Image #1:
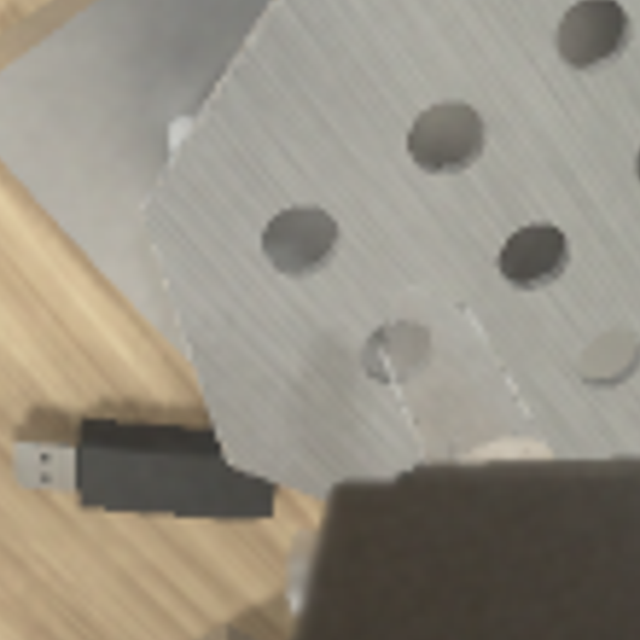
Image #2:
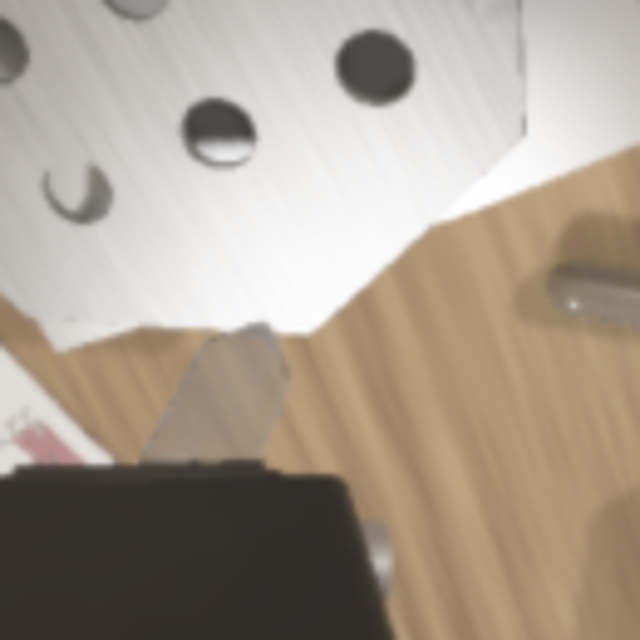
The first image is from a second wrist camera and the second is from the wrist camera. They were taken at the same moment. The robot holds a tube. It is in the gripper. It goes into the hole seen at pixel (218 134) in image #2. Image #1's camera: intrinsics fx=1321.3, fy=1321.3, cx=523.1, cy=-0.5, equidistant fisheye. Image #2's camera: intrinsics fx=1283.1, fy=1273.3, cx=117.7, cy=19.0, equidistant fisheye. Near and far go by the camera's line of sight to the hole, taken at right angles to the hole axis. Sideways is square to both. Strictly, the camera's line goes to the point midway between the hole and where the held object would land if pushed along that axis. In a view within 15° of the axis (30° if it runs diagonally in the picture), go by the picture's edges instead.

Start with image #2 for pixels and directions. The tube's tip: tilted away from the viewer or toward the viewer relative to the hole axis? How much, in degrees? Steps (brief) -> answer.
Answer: If it were straight, the tube would be seen about 36° from end-on
It's seen about 34° from end-on
Its tail end leans 36 - 34 = 2° toward the viewer, so its tip points away from the viewer
Final answer: away, 2 deg

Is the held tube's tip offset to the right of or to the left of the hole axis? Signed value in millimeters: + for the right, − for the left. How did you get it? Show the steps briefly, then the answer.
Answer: Tip at (262, 329), hole at (218, 134)
Gap along the axis ≈ 40.1 mm
Pushed straight in, it lands at (327, 166)
Its miss has a component of 112.0 px to the right
Scale that way ≈ 7.44 px/mm
Offset = 112.0 / 7.44 = 15.1 mm
Final answer: 15.1
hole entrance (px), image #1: (447, 138)
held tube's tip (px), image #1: (408, 296)
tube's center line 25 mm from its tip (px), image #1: (483, 449)
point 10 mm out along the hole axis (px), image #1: (468, 171)
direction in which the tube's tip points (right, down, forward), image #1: [-0.33, -0.35, 0.88]
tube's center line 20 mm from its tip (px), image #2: (211, 436)
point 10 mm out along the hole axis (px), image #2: (199, 166)
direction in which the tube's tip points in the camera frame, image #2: [0.33, -0.30, 0.90]
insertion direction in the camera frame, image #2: [0.31, -0.33, 0.89]
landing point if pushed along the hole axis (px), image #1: (333, 135)
